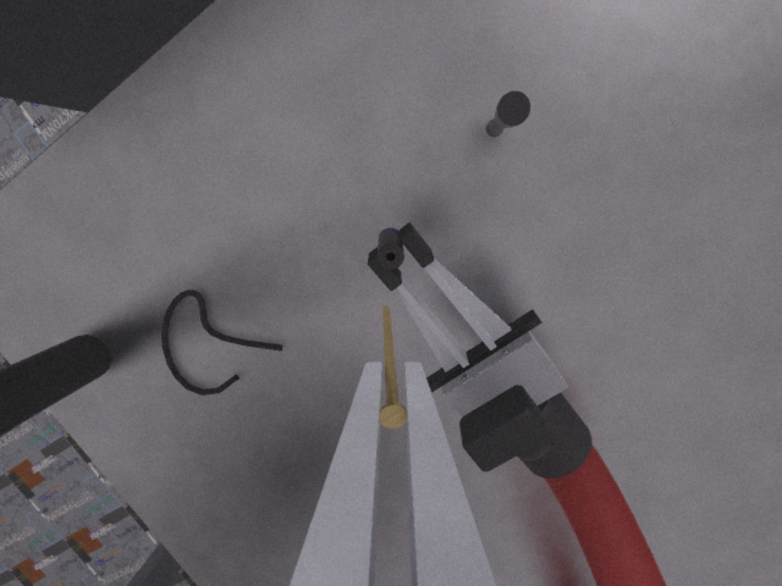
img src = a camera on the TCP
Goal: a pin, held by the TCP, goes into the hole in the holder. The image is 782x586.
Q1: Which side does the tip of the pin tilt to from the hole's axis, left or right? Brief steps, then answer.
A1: Tip at (386, 305)
50 mm back along its center line: (390, 368)
If it were straight, that would be at (385, 366)
The difference has a component of 5.1 px right
At about 2.83 px/mm, that's 5.1 / 2.83 = 1.8 mm
Its back end leans asin(1.8 / 50) = 2° that way, so its tip points left
Final answer: Left

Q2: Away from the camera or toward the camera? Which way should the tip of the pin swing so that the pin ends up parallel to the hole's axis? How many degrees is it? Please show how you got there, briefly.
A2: Tip at (386, 305)
50 mm back along its center line: (390, 368)
If it were straight, that would be at (385, 366)
The difference has a component of 2.6 px away from the camera
At about 2.4 px/mm, that's 2.6 / 2.4 = 1.1 mm
Its back end leans asin(1.1 / 50) = 1° that way, so its tip points toward the camera
Final answer: Away, 1°

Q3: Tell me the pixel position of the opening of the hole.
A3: (390, 257)

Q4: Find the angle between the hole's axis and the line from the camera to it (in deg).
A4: 19°

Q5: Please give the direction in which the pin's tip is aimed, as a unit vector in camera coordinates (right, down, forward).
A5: [-0.05, -0.43, 0.90]

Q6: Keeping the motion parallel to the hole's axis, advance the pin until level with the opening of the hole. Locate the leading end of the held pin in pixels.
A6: (386, 259)
